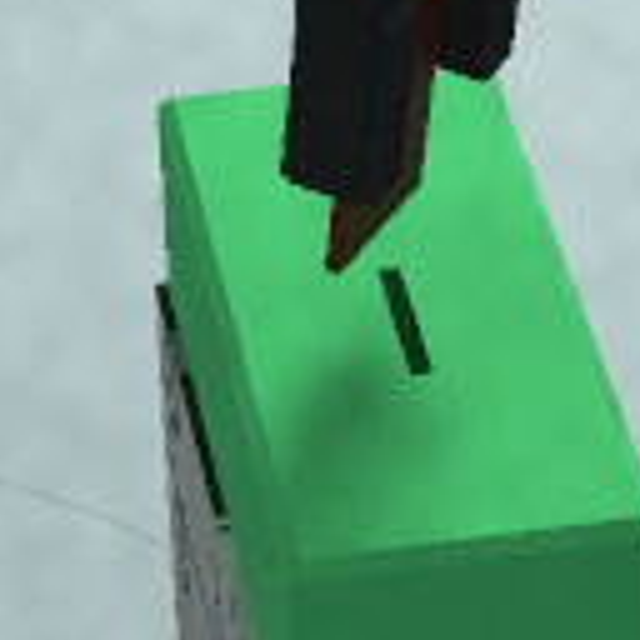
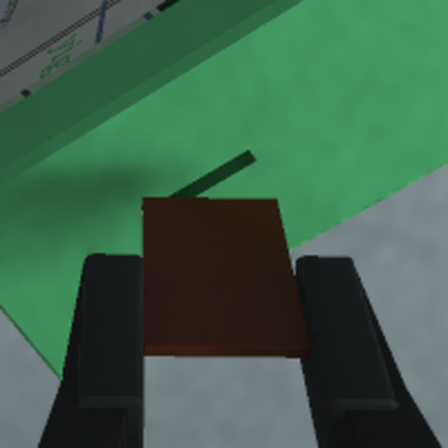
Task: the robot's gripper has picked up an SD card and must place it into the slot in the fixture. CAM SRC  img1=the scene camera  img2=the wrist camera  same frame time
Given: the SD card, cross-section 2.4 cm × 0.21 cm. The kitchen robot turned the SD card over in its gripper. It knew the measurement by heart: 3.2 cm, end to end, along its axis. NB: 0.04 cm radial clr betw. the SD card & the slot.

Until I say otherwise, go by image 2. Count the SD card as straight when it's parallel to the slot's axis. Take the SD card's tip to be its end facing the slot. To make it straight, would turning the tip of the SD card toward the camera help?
No
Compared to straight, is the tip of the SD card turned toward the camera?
Yes
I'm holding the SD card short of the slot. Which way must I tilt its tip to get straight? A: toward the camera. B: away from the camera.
B
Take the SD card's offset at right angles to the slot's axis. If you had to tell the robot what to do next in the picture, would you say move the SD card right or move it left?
I'd say move it left.
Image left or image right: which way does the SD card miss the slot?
Image right
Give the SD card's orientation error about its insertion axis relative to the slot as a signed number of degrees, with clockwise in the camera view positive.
35°
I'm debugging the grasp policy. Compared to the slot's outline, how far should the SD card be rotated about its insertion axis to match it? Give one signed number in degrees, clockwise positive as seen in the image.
-35°
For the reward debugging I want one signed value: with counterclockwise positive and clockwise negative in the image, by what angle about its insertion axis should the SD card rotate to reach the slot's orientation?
35°
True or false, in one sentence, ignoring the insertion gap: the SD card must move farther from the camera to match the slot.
True, it must move farther from the camera.
